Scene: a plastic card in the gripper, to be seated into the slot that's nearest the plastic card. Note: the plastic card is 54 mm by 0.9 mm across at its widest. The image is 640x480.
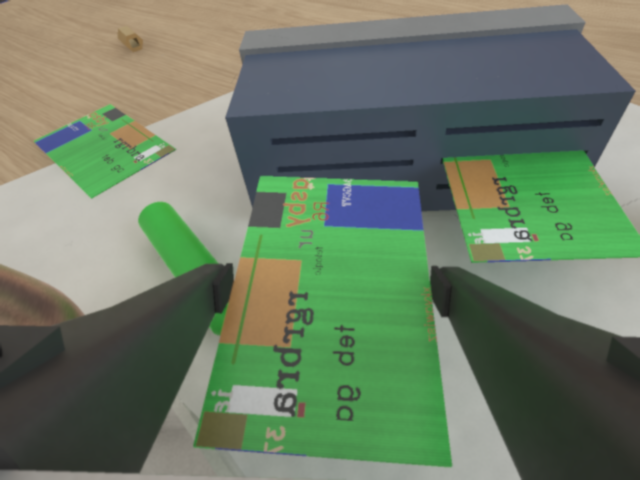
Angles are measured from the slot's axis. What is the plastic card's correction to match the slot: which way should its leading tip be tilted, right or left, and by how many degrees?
Left, 2.6 degrees
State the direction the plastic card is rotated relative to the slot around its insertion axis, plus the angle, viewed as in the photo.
clockwise, 4.3°
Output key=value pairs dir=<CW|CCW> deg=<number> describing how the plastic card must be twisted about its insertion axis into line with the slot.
dir=CCW deg=4.3
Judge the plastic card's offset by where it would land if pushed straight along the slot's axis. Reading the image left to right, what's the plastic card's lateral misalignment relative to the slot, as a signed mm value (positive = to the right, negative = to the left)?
-2 mm
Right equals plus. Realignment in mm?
2 mm
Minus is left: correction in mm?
2 mm
